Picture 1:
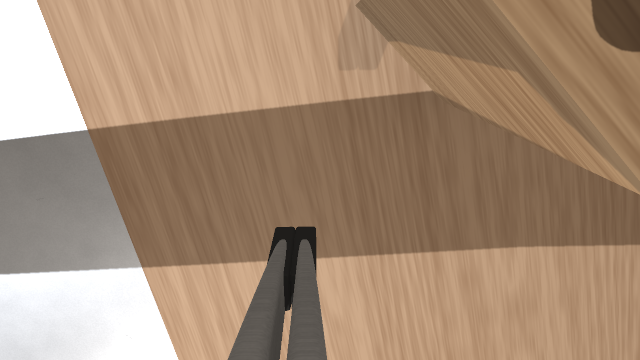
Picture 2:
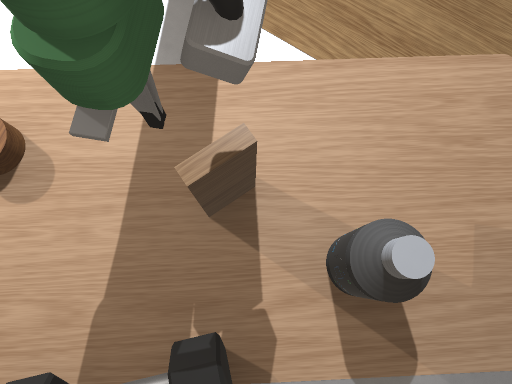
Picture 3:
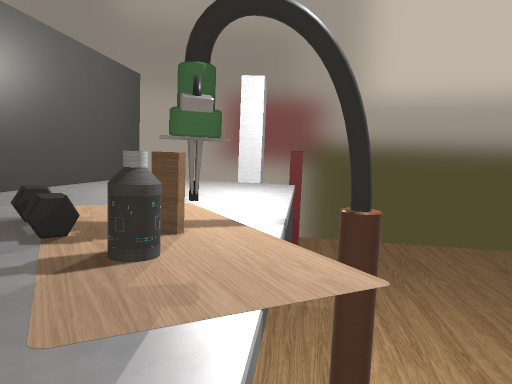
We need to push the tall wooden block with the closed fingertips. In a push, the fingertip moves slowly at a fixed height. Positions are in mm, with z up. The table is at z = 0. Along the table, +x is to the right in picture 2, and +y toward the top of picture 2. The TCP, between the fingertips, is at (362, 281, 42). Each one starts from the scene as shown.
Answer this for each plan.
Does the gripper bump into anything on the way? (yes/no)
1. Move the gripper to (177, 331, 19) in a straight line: no
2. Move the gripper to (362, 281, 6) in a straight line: no
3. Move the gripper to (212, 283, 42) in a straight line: no
